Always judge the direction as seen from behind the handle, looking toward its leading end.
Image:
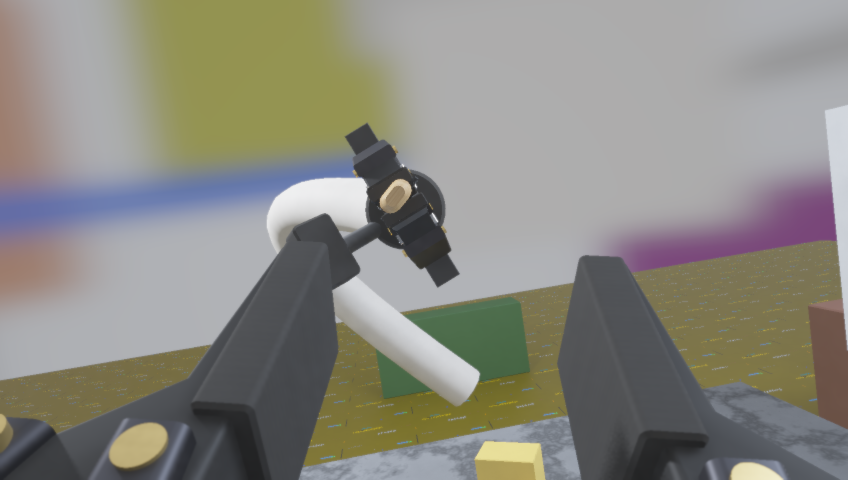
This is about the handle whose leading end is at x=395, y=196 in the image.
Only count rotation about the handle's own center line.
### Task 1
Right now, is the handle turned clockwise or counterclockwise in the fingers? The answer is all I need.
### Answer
clockwise

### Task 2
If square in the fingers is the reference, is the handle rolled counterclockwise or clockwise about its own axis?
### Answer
clockwise
